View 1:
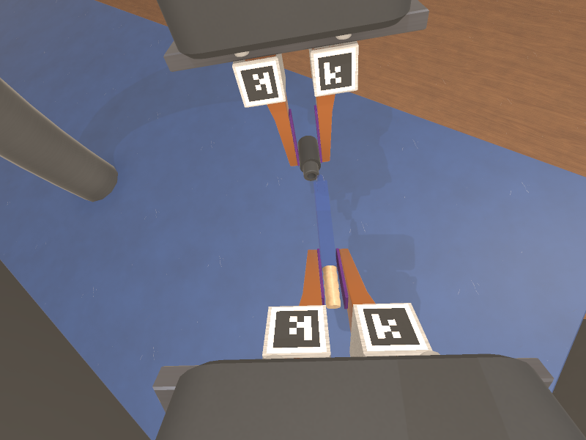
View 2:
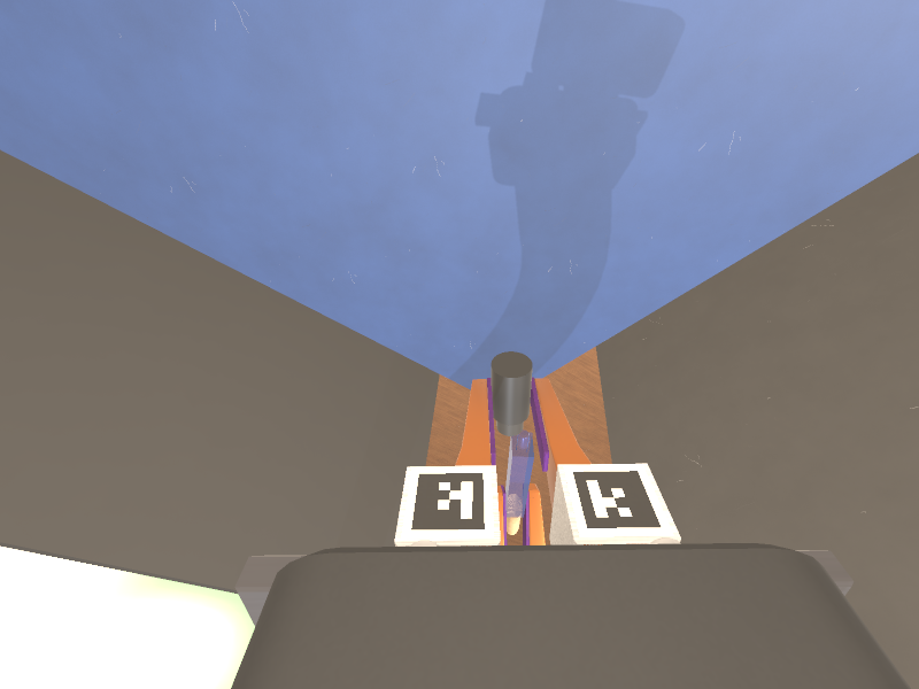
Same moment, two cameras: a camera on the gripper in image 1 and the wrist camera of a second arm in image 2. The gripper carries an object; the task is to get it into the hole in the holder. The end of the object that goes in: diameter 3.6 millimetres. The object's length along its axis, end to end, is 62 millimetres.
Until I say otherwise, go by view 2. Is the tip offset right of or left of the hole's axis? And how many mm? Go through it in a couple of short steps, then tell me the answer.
Tip at (523, 433), hole at (509, 426)
Gap along the axis ≈ 1.8 mm
Pushed straight in, it lands at (524, 429)
Its miss has a component of 14.4 px right
Scale that way ≈ 3.43 px/mm
Offset = 14.4 / 3.43 = 4.2 mm
=> Right, 4.2 mm
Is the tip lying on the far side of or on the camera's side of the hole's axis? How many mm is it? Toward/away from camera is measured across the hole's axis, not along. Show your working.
View 2: tip at (523, 433), hole at (509, 426)
View 1: tip at (319, 176), hole at (311, 176)
Let g be the gap along the axis, d the offset away from view 2's camera, and s the offset to the right in view 2
s ≈ 4.2 mm
In view 2 it looks 1.8 mm out along the axis: 0.67 g - 0.74 d + 0.02 s = 1.8
In view 1 it looks 0.5 mm out along the axis: 0.74 g + 0.67 d - 0.09 s = 0.5
Solving: g = 1.8 mm, d = -0.7 mm
=> Camera's side, 0.7 mm
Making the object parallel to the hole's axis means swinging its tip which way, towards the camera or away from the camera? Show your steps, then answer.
Tip at (523, 433)
50 mm back along its center line: (513, 509)
If it were straight, that would be at (518, 526)
The difference has a component of 15.6 px away from the camera
At about 2.48 px/mm, that's 15.6 / 2.48 = 6.3 mm
Its rear end leans asin(6.3 / 50) = 7° that way, so its tip points towards the camera
=> Away
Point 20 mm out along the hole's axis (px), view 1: (315, 208)
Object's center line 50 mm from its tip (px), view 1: (330, 276)
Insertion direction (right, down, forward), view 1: [-0.07, -0.83, 0.55]
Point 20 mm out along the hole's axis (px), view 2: (508, 469)
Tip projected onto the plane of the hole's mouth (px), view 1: (319, 173)
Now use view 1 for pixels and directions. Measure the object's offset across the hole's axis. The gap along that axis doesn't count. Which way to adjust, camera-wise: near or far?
Far.
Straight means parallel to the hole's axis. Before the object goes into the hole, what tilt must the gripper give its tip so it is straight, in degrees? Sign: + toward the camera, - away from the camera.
-7°
